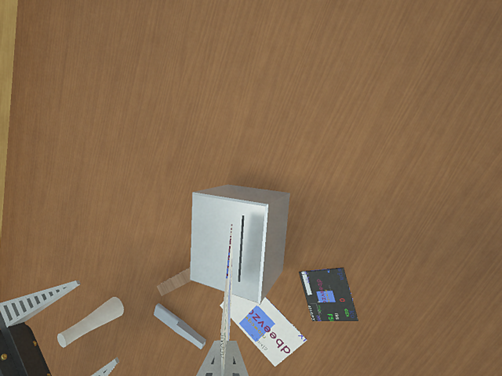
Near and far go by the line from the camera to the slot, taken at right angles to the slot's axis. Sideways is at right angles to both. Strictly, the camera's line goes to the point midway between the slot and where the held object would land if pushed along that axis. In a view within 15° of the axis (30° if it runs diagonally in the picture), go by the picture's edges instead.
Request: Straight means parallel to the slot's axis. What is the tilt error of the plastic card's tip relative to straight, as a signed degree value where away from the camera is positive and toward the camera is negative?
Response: +12°
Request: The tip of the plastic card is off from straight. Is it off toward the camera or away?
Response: away
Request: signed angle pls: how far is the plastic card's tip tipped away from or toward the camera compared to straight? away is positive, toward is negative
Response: +12°
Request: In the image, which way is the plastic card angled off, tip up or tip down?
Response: Tip up
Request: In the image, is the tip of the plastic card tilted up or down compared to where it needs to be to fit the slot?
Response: up
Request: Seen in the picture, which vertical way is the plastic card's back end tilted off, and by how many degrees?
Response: Down, 25°
